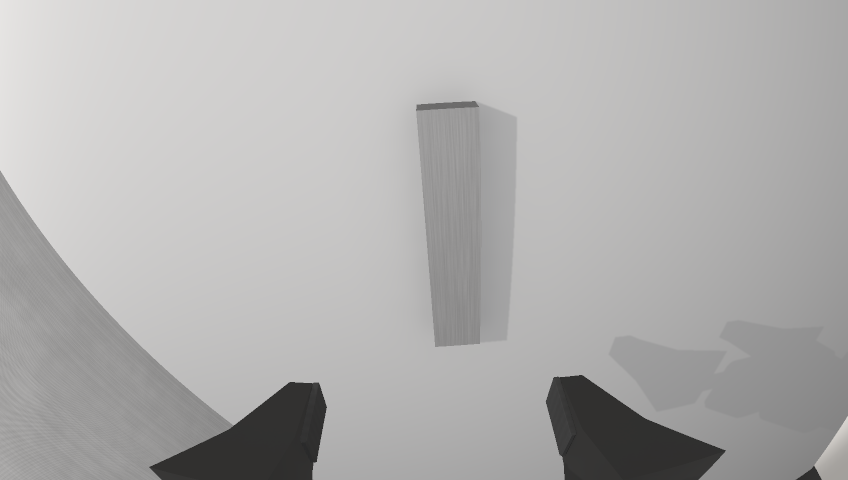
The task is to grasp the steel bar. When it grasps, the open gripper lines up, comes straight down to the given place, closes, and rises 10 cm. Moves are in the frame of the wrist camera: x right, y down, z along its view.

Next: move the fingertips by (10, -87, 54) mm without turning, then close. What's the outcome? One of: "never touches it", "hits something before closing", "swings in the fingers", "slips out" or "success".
success
